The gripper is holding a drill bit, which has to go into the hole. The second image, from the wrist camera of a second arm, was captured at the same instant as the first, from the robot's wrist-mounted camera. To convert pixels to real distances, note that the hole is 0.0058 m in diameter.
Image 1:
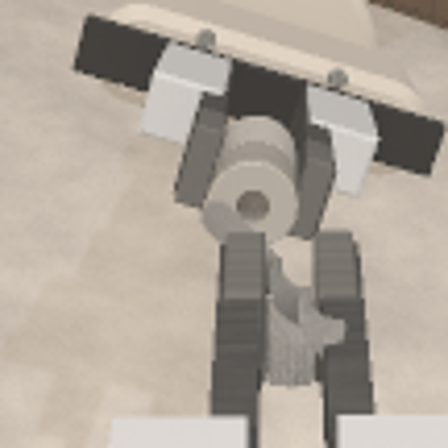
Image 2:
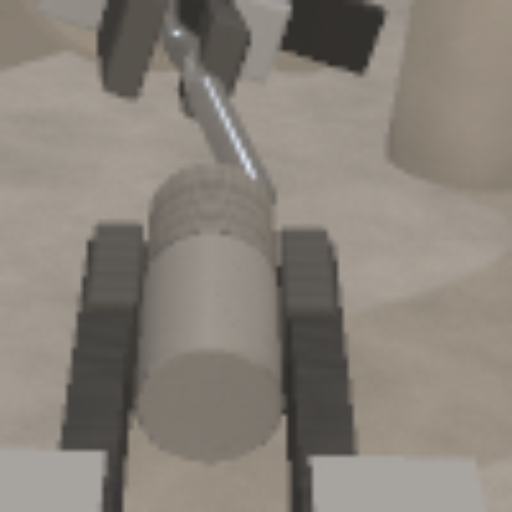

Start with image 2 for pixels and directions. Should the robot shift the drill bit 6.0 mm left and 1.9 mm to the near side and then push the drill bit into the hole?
Not yet. Tilt the drill bit's tail end 16° right and 7° to the far side, pivoting on its leading end. Then make that move, and slide it straight in.
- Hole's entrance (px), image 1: x=252, y=206
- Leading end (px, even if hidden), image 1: x=215, y=215
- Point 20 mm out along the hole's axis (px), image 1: x=250, y=240
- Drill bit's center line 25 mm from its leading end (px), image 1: x=255, y=257
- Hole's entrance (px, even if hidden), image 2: x=212, y=215
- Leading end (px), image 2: x=258, y=202
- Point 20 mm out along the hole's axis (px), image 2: x=213, y=139
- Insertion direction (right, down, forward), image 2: [0.00, 0.54, -0.84]
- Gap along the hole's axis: 6.4 mm
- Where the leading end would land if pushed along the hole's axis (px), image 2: x=259, y=228
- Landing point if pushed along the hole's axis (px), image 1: x=217, y=205
